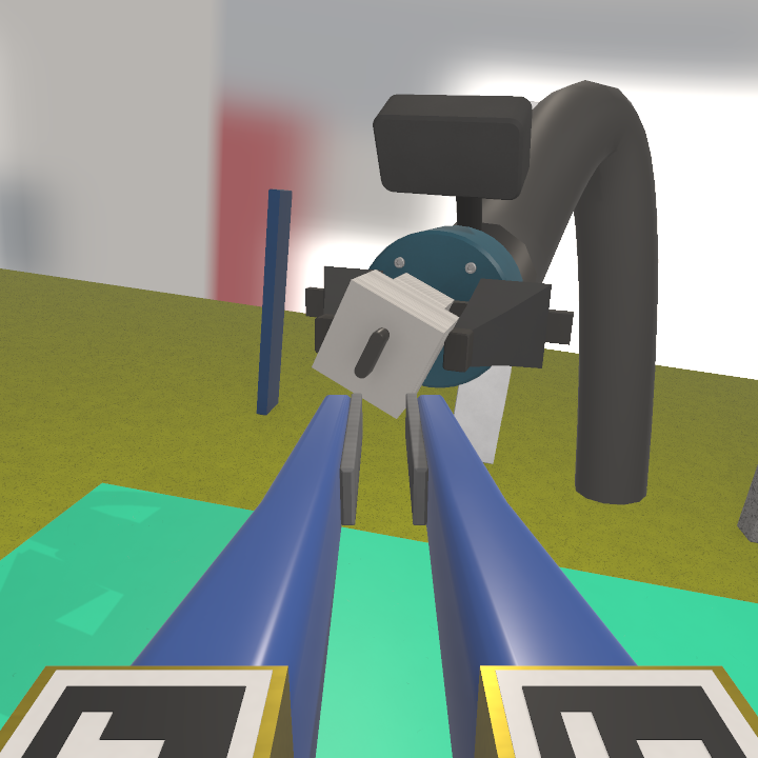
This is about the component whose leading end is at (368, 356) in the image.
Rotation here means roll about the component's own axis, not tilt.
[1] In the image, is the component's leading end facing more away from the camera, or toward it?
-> Toward

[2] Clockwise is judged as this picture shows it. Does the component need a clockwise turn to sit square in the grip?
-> No
